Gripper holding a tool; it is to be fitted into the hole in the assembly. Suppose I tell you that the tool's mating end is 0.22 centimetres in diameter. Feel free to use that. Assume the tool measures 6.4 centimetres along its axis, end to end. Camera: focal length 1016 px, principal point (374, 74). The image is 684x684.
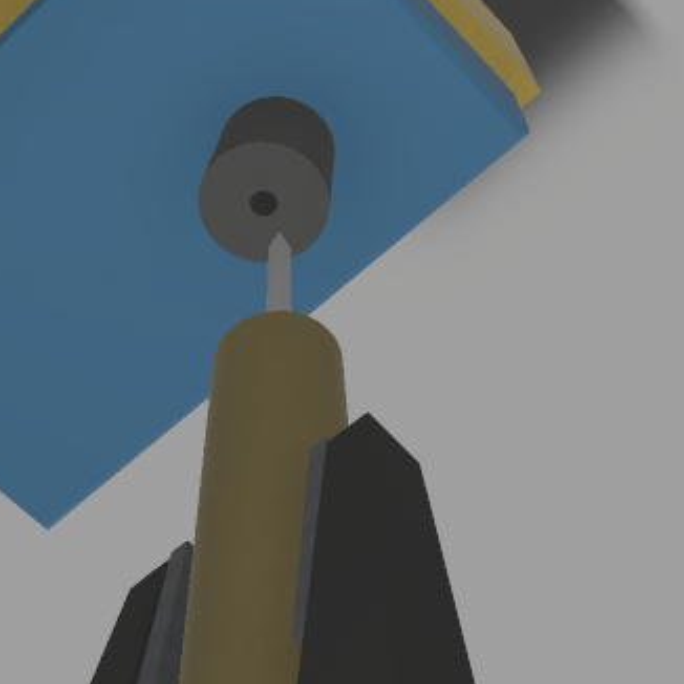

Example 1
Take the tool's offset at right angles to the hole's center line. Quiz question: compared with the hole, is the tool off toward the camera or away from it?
Away from it

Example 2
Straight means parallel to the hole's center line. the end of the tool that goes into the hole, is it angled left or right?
left

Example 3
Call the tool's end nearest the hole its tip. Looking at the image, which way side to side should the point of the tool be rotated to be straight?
Right

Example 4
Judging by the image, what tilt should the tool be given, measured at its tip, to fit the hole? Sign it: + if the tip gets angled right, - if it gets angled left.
5°

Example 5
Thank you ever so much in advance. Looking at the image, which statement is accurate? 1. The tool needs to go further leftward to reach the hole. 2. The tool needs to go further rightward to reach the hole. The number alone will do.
1

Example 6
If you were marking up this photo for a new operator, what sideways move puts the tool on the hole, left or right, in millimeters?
Left, 2.3 mm

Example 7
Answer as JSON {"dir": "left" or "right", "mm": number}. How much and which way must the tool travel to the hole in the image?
{"dir": "left", "mm": 2.3}

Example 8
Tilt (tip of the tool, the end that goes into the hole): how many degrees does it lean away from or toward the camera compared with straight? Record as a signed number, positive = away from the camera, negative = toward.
-2°

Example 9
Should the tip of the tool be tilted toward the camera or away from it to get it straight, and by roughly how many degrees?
Away from the camera, 2°

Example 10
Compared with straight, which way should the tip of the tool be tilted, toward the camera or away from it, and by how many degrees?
Away from the camera, 2°
